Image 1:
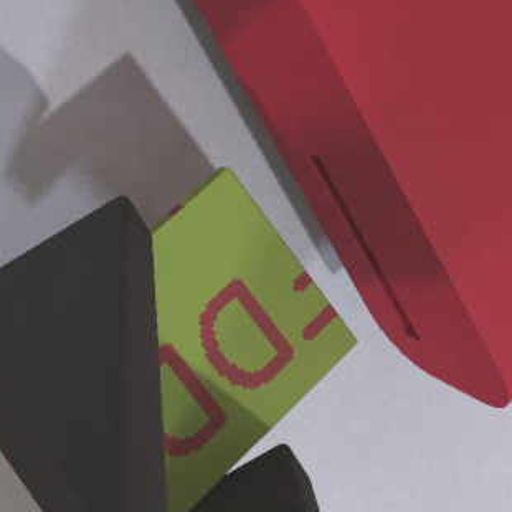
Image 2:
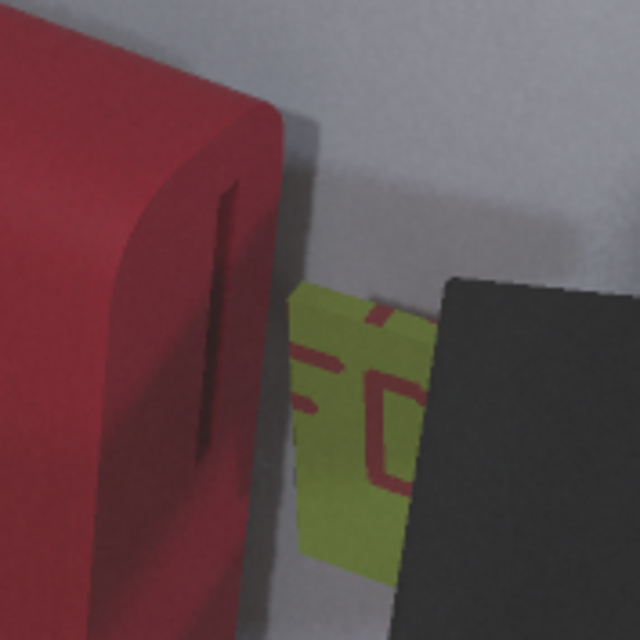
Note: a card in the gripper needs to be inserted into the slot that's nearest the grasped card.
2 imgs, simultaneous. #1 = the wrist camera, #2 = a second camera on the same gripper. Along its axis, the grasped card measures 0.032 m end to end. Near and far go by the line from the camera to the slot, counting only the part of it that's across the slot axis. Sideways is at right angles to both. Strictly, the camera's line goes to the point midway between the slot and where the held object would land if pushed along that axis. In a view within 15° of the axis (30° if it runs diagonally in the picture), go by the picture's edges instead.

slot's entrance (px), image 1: (364, 248)
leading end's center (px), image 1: (290, 254)
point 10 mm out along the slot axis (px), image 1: (295, 304)
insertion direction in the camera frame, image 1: [0.80, -0.54, 0.28]
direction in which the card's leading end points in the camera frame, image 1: [0.75, -0.61, 0.26]
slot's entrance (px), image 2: (216, 327)
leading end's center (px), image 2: (298, 418)
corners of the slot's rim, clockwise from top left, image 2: (218, 197), (239, 178), (214, 449), (194, 471)
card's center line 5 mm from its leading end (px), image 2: (358, 439)
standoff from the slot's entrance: 7.6 mm
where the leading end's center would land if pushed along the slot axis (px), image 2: (211, 381)
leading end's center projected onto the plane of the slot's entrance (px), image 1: (344, 212)
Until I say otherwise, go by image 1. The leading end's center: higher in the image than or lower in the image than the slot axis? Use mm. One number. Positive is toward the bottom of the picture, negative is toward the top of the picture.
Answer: -4.3
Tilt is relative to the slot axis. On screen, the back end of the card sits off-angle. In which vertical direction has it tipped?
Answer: Down
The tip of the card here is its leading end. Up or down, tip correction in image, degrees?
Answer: Down 4°
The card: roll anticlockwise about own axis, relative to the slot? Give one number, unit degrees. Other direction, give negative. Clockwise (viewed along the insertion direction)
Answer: +5
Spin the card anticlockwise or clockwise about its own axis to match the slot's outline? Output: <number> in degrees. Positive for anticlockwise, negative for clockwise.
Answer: -5
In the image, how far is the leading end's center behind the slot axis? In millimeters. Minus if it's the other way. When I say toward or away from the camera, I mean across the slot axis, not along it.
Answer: -2.4
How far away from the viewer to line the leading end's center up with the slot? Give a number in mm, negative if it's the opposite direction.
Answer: +2.4
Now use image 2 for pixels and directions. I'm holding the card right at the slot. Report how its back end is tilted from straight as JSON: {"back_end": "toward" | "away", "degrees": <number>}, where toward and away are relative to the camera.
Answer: {"back_end": "toward", "degrees": 4}
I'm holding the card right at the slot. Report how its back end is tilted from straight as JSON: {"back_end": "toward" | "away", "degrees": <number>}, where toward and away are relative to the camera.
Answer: {"back_end": "toward", "degrees": 4}
